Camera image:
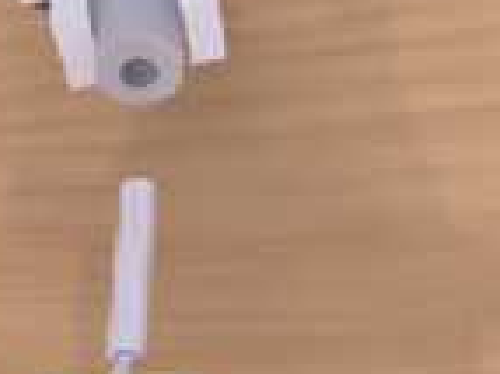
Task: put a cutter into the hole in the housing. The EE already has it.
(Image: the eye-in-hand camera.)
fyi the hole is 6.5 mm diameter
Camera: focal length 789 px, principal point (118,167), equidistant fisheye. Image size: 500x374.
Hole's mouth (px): (139,73)
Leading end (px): (139,188)
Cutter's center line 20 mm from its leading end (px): (131,302)
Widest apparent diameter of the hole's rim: 39 px
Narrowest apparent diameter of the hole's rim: 29 px
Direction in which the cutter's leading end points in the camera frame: [0.07, -0.75, 0.65]
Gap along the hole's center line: 21.9 mm
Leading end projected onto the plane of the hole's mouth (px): (138,90)
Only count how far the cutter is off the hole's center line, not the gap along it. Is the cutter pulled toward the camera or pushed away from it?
pushed
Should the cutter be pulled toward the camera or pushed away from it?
pulled
